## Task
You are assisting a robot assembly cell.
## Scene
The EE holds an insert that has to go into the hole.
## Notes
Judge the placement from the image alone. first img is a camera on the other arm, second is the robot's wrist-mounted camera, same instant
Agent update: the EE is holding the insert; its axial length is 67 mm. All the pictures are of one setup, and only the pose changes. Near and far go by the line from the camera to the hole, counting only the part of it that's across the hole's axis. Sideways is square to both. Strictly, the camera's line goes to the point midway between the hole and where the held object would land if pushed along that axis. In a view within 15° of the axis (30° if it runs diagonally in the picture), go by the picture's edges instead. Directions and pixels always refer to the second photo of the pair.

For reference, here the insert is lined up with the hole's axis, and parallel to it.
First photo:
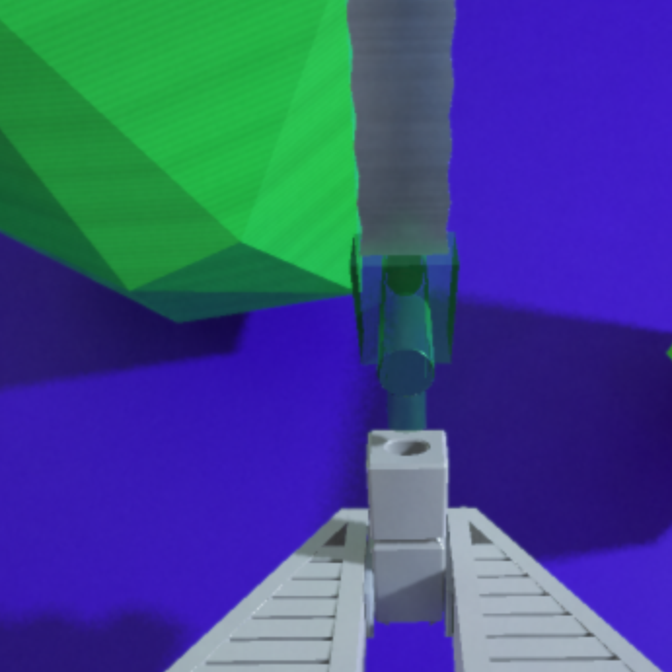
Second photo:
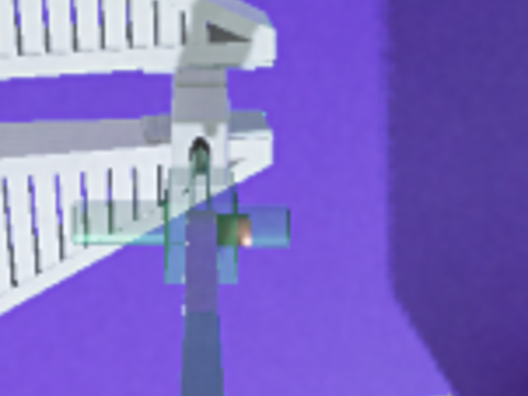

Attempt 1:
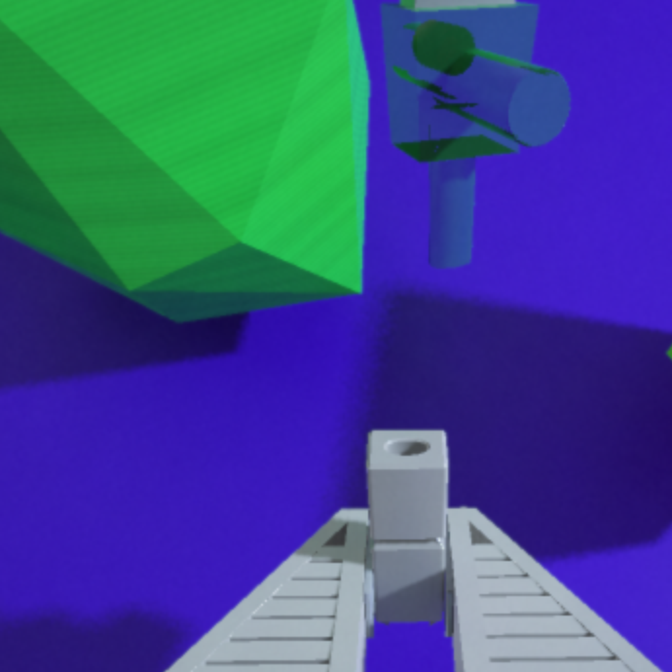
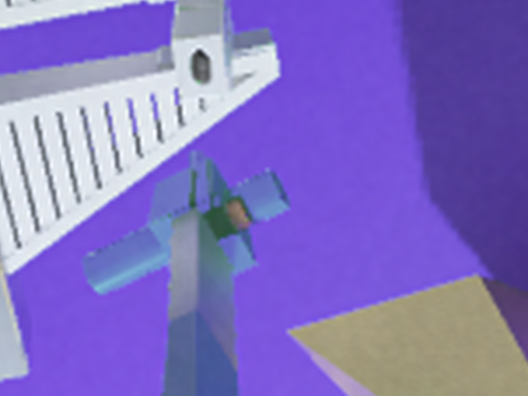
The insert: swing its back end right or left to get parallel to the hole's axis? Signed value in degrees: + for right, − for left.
-2
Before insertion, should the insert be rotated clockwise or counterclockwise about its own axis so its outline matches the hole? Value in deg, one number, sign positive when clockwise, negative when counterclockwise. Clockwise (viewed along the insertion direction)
20
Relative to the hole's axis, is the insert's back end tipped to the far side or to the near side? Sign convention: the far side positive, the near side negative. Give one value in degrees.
0
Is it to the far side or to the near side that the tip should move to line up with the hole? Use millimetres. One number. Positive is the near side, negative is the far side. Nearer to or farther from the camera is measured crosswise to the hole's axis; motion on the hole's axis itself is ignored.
3.9
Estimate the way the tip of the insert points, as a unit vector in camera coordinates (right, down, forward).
[-0.01, -0.52, 0.86]
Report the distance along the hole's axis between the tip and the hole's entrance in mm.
19.9 mm

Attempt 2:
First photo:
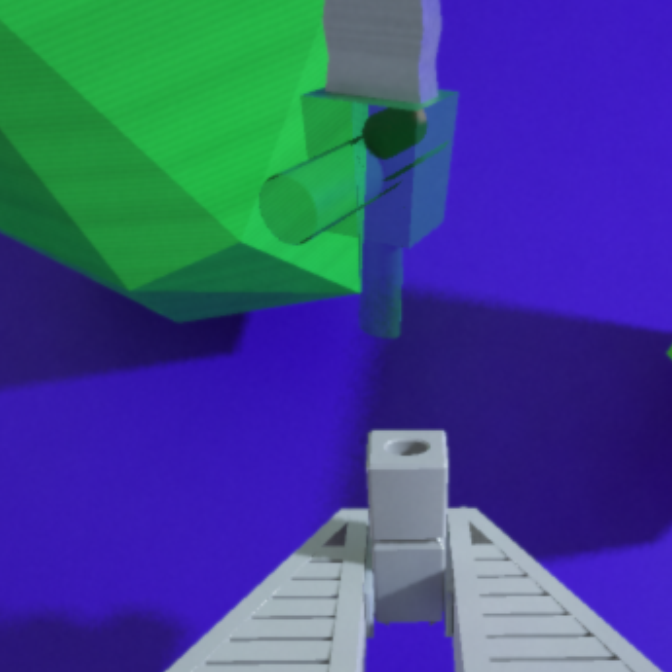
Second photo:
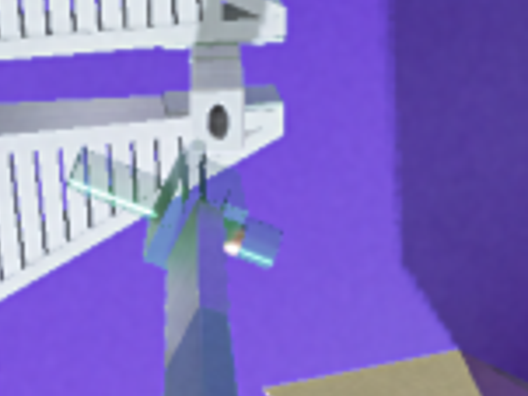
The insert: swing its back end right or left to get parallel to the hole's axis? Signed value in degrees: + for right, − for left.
-1
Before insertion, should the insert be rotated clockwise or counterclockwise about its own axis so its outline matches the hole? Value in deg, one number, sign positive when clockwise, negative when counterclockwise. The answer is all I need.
-26
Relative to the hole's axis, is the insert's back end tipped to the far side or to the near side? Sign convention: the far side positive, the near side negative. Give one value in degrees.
2
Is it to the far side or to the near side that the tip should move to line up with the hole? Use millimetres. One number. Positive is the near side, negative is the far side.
-2.2
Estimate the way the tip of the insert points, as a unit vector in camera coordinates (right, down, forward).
[-0.02, -0.54, 0.84]
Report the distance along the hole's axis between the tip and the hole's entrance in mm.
15.0 mm

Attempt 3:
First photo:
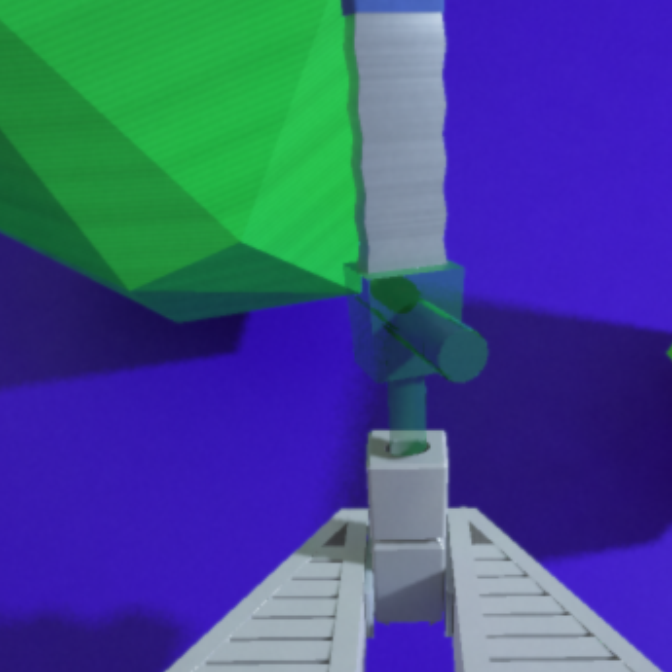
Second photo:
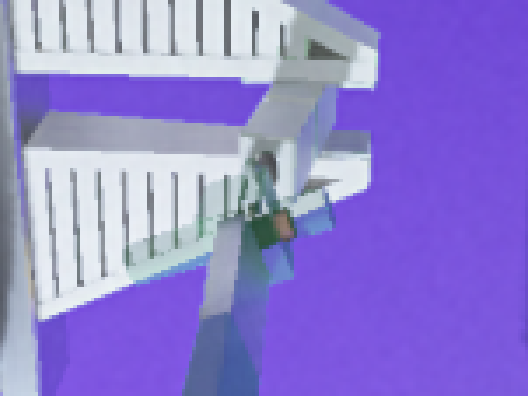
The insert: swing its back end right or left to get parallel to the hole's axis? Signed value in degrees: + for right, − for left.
-9
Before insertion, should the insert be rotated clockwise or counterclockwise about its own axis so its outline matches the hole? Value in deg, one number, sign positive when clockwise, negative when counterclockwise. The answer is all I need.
21
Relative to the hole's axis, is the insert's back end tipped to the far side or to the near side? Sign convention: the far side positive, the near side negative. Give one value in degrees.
-6
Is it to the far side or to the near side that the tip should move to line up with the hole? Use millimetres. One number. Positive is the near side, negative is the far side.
0.7
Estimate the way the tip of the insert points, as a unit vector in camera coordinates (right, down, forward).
[0.08, -0.50, 0.86]
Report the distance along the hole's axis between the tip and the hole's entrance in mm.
0.3 mm

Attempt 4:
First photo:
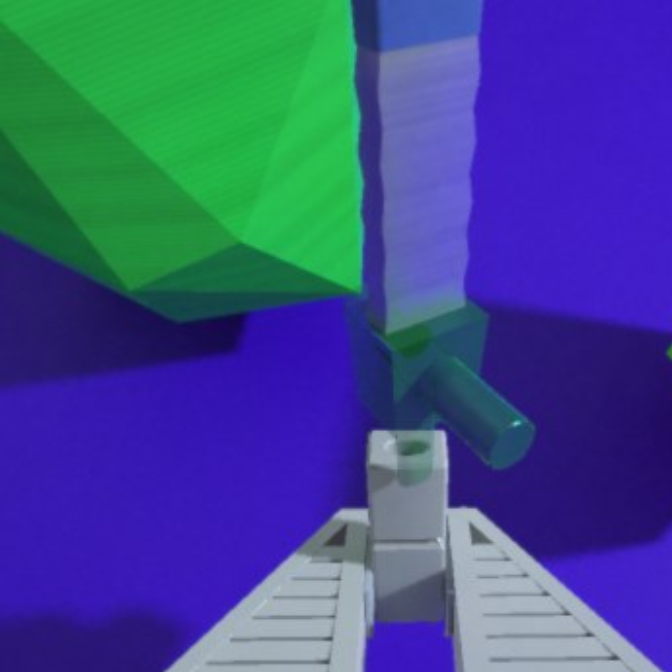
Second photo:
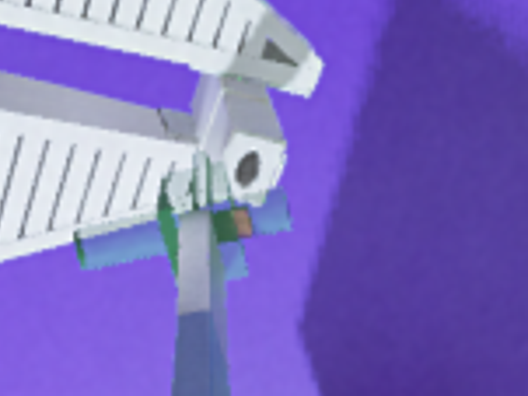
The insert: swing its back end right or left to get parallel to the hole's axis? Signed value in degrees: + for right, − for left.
5
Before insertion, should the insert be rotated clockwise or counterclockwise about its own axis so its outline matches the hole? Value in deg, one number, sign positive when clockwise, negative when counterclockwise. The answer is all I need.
32
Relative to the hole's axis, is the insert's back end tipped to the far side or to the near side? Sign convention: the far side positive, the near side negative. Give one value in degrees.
-3
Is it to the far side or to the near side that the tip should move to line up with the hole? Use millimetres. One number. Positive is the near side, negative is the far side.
-2.2
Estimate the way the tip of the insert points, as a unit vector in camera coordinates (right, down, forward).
[-0.01, -0.52, 0.86]
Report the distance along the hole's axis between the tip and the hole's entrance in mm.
0.3 mm
